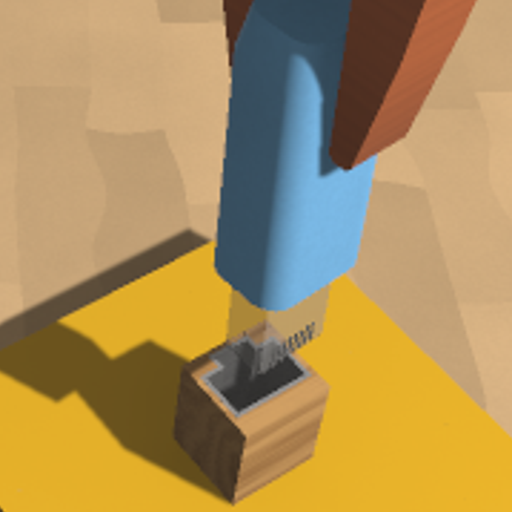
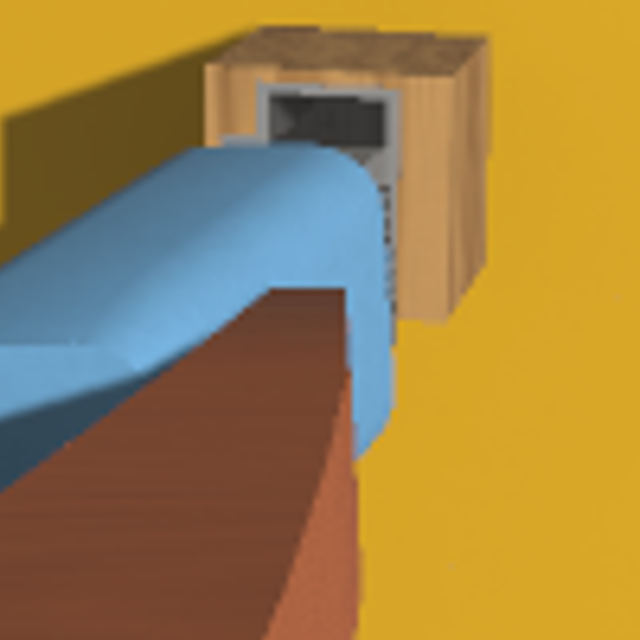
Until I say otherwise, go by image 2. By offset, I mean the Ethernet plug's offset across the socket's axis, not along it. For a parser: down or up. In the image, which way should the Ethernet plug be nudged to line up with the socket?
up

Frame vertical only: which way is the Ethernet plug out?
Toward the bottom

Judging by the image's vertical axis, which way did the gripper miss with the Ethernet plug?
Down

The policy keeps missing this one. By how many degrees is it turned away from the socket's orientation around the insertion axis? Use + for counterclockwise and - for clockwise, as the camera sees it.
4°

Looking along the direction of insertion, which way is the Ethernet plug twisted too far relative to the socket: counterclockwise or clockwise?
counterclockwise

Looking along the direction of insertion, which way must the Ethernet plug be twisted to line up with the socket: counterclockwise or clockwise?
clockwise

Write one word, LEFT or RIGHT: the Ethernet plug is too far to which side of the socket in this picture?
RIGHT

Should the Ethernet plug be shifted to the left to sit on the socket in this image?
Yes
